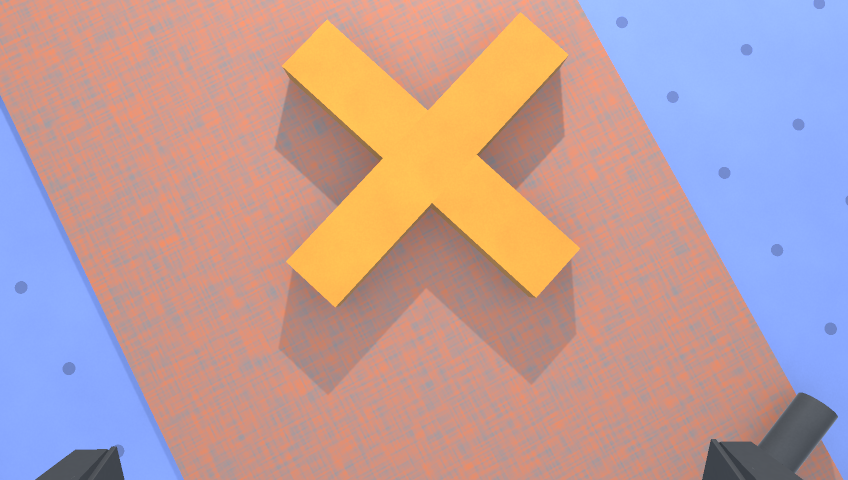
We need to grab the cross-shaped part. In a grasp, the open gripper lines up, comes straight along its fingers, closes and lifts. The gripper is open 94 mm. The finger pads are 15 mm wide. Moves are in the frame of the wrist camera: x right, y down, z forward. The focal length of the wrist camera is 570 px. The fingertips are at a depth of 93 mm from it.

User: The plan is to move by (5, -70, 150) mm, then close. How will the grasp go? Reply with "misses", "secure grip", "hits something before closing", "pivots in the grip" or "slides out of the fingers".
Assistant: slides out of the fingers

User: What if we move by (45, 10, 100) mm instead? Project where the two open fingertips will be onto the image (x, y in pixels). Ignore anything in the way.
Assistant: (414, 386) and (691, 384)

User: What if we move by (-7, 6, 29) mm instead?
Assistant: (164, 451) and (603, 446)
